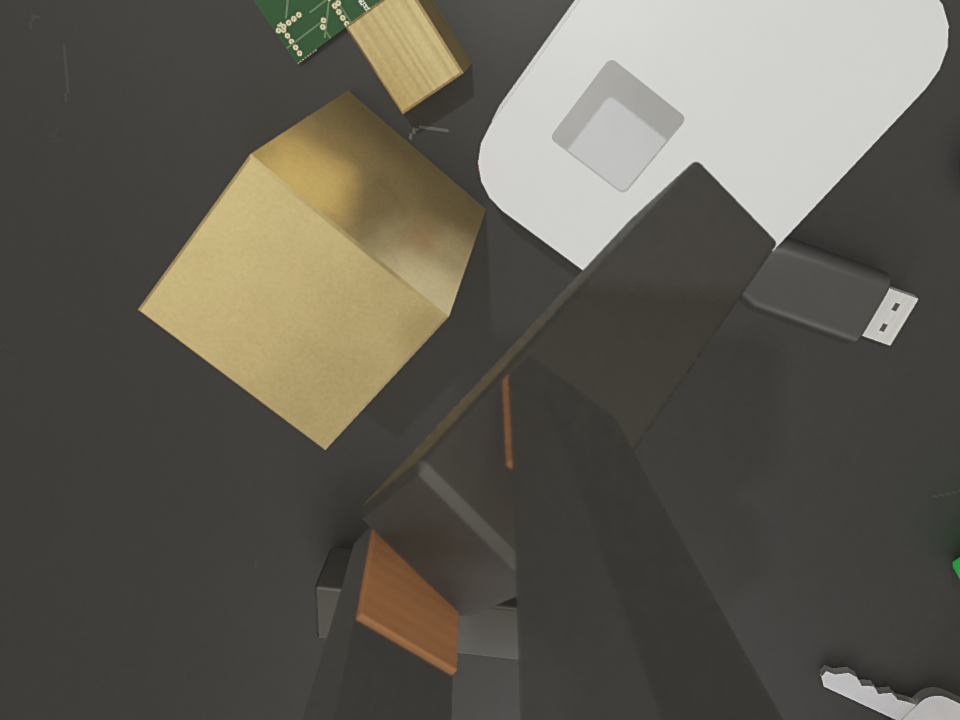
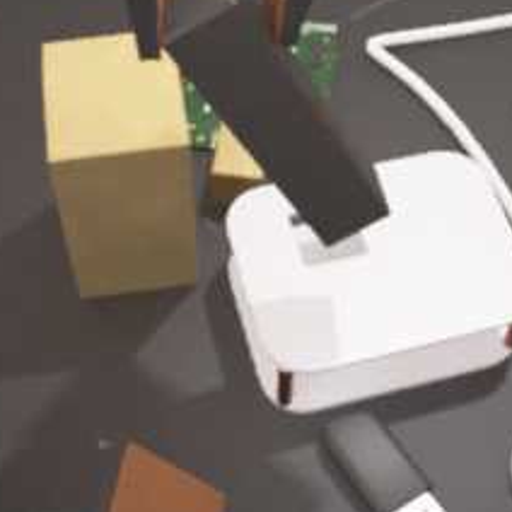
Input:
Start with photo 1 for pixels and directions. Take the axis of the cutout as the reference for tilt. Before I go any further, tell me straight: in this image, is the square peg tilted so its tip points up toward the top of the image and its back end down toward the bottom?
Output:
Yes
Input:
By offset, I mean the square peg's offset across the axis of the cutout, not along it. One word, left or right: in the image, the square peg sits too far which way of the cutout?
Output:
right
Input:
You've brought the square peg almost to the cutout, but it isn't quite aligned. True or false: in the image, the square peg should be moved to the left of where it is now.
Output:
True
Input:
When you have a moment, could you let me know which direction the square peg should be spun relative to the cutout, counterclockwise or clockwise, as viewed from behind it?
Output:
Counterclockwise
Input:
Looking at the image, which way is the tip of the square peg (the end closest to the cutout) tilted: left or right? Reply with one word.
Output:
right
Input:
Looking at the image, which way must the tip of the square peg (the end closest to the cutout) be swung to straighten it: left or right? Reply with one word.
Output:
left
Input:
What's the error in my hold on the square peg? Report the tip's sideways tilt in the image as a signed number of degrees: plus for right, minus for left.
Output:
27°
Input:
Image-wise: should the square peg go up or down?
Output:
Up
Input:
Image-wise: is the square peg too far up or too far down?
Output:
Too far down
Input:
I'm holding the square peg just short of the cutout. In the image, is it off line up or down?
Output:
down
